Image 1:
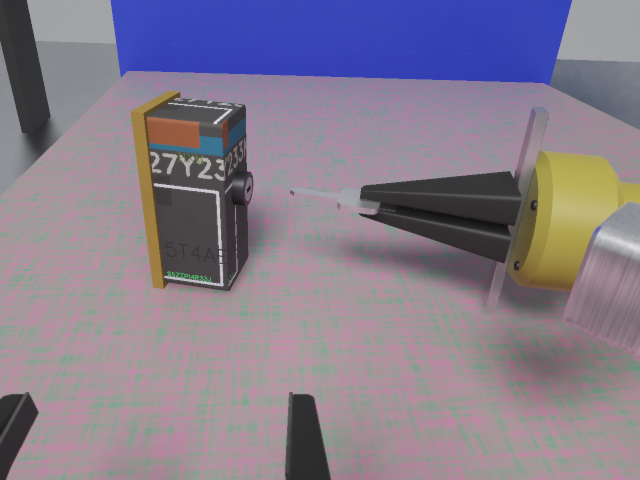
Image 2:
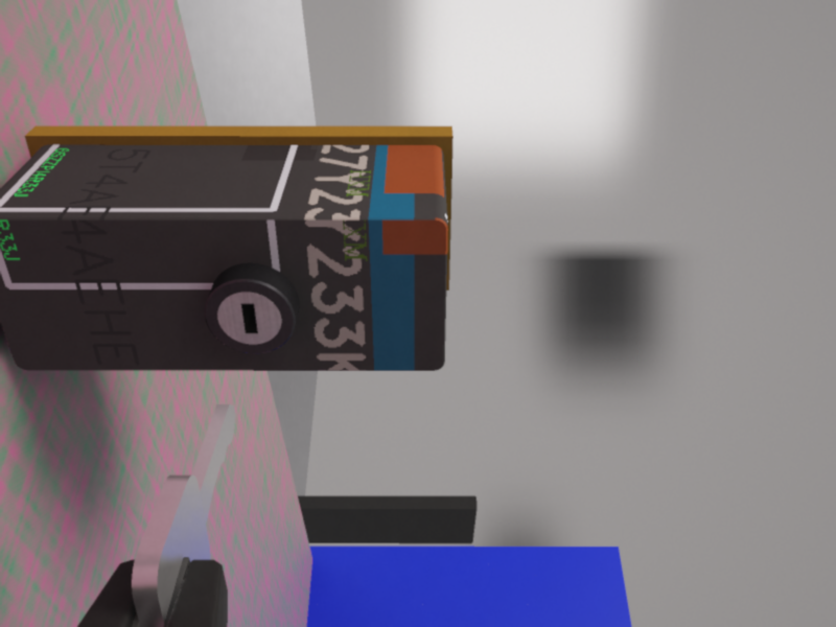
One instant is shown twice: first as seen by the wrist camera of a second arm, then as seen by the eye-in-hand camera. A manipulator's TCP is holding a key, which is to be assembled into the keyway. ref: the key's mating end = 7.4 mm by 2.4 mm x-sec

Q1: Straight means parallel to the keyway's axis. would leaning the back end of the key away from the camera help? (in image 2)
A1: yes

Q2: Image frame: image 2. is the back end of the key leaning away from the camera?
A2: no

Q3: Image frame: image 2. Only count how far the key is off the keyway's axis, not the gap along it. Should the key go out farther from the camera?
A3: No

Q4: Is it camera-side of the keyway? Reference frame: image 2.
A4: No.
